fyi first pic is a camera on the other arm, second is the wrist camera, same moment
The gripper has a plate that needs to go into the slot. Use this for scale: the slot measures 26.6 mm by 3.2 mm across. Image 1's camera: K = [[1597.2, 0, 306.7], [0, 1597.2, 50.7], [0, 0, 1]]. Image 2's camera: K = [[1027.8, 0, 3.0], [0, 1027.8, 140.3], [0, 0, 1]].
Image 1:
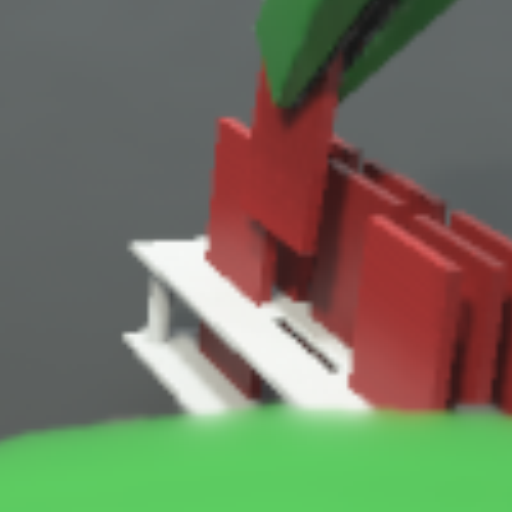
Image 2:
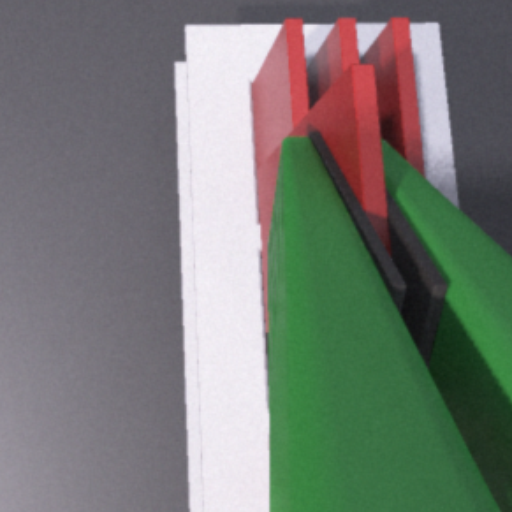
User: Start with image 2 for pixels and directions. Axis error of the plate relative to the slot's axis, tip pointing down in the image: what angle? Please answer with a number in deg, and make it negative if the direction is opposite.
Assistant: 0
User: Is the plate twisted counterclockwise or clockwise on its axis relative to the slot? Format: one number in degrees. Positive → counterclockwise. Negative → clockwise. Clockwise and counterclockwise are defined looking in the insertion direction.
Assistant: 0
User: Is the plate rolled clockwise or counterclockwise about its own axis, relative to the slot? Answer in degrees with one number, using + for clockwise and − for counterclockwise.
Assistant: 0
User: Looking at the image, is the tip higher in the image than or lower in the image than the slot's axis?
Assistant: Higher
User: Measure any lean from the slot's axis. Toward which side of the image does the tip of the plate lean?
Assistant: Left
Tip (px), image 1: (275, 231)
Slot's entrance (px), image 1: (307, 341)
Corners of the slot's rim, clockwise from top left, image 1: (268, 314), (283, 313), (349, 369), (333, 371)
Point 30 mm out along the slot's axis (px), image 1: (324, 182)
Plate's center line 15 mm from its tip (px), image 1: (287, 152)
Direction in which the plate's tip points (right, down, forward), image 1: [-0.14, 0.97, 0.18]
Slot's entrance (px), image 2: (274, 326)
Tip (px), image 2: (269, 250)
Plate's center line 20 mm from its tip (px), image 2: (302, 224)
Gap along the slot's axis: 18 mm
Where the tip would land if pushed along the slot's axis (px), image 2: (250, 267)
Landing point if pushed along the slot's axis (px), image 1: (266, 321)
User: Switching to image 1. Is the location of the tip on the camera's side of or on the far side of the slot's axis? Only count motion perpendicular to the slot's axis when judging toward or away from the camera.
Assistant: Far side
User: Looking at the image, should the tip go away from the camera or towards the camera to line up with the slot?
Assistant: Towards
